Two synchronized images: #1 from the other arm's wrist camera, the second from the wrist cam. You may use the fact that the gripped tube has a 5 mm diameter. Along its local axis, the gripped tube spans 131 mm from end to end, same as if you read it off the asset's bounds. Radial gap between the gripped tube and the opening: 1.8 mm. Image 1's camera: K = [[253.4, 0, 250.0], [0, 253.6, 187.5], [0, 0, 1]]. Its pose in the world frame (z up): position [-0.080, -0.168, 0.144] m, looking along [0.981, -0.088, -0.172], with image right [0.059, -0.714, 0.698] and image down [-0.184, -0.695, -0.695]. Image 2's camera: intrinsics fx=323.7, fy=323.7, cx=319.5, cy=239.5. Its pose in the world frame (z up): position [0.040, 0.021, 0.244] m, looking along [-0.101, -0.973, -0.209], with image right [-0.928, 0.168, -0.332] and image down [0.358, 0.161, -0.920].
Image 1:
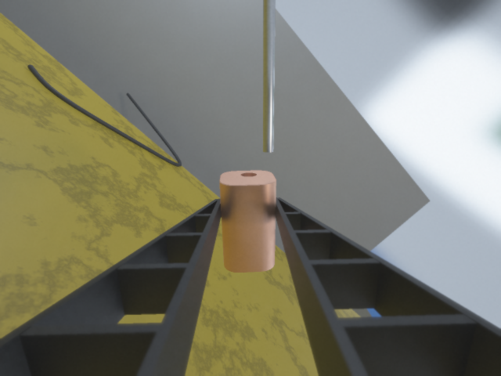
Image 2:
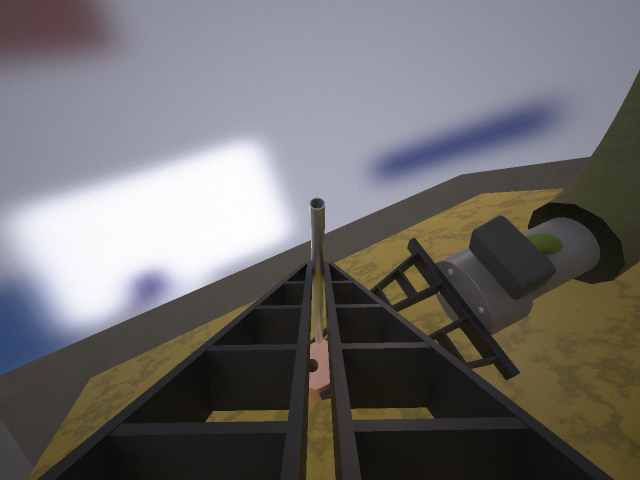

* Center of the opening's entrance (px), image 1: (248, 174)
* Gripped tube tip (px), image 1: (268, 151)
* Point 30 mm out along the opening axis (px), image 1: (247, 115)
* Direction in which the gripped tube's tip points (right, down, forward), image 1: [0.01, 0.95, 0.30]
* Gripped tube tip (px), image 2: (319, 339)
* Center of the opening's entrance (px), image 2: (311, 365)
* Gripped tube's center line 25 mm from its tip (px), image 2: (318, 325)
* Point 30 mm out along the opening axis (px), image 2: (310, 351)
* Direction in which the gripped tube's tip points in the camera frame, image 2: [0.00, 0.58, 0.81]
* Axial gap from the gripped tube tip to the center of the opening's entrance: 14 mm
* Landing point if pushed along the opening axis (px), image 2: (319, 346)
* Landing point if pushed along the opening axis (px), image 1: (267, 179)
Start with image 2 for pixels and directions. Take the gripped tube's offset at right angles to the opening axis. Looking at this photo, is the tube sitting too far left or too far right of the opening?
It's sitting too far right.
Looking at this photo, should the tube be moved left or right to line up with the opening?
It should be moved left.
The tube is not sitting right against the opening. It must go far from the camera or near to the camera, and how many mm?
Near to the camera, by 12 mm.
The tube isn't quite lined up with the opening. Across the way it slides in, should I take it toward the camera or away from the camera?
toward
